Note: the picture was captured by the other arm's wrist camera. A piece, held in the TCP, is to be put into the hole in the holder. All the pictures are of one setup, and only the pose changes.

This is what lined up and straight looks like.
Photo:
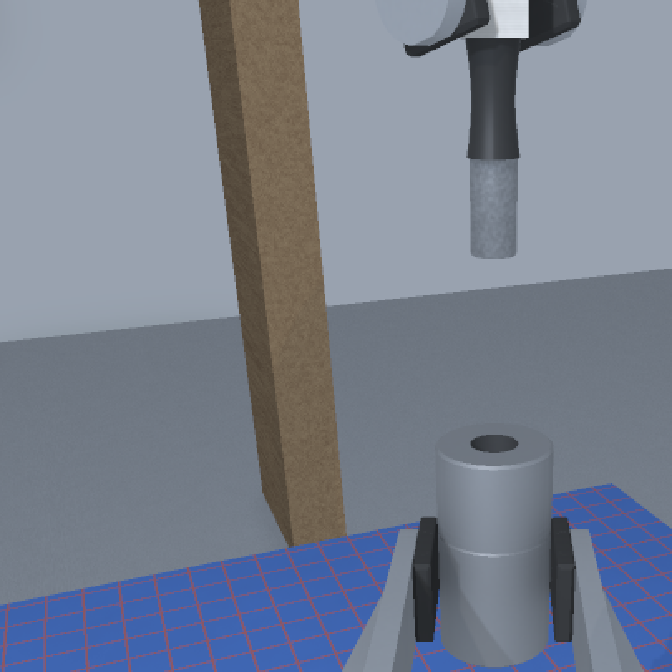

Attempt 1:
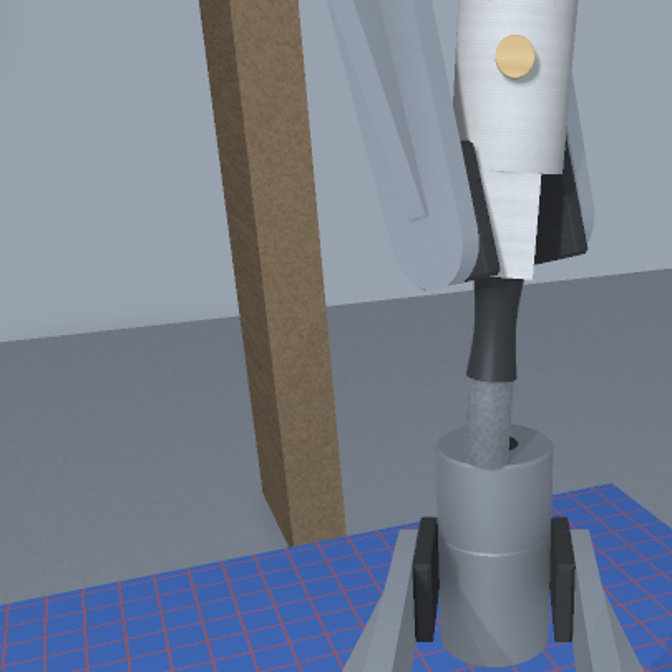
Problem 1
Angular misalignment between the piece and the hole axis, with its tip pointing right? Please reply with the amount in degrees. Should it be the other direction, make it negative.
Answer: -4.2
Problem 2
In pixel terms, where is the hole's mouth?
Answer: (494, 443)
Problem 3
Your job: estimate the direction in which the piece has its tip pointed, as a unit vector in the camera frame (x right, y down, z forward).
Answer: [-0.07, 0.93, 0.35]
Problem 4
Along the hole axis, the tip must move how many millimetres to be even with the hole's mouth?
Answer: 0 mm
